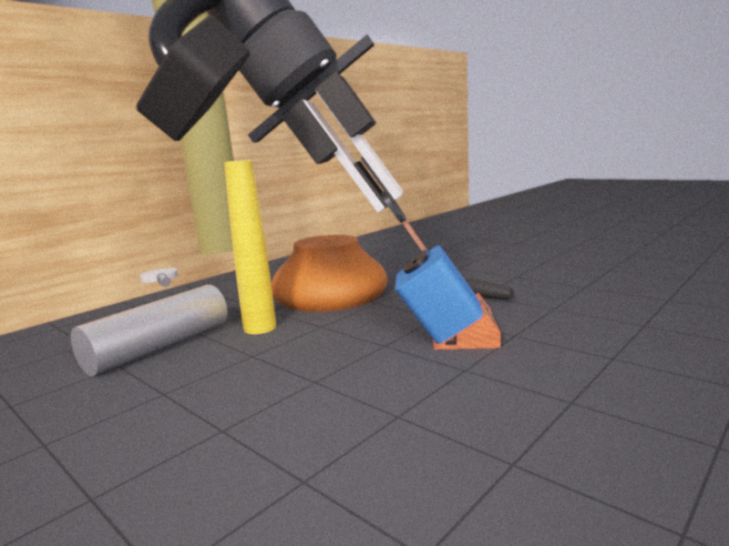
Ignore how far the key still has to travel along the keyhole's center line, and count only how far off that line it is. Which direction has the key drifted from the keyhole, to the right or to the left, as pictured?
It has drifted to the right.

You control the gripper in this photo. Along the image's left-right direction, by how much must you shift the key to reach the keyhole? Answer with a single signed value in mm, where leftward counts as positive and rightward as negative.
+9.1 mm
